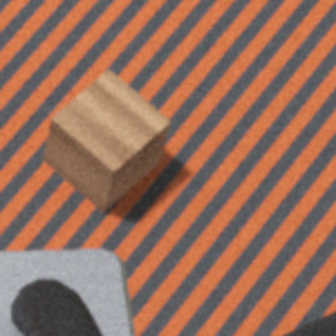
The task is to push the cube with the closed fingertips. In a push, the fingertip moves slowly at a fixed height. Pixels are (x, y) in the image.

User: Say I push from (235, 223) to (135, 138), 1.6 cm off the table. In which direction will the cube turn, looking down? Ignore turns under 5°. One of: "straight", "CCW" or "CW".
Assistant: CCW
